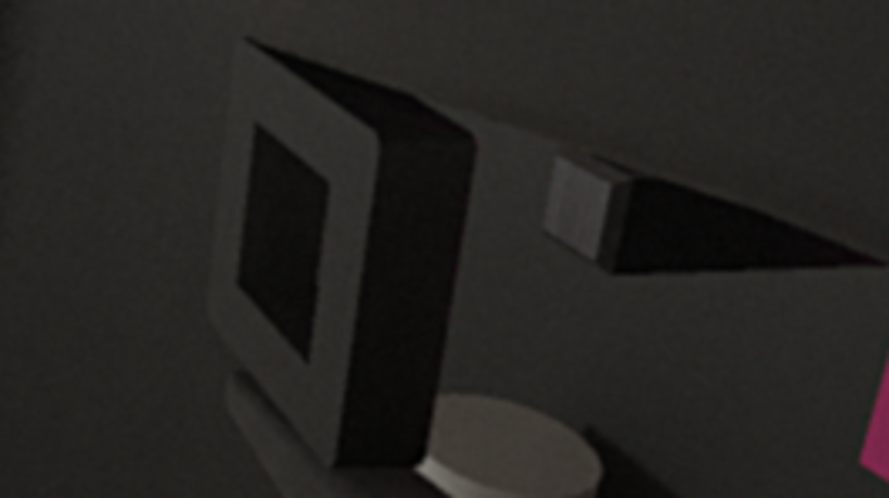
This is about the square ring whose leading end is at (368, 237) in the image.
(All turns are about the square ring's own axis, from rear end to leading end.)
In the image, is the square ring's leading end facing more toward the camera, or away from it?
Away
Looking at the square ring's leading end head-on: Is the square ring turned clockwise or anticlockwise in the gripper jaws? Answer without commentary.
Anticlockwise
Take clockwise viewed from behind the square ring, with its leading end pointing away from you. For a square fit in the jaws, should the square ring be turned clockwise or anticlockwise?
Anticlockwise
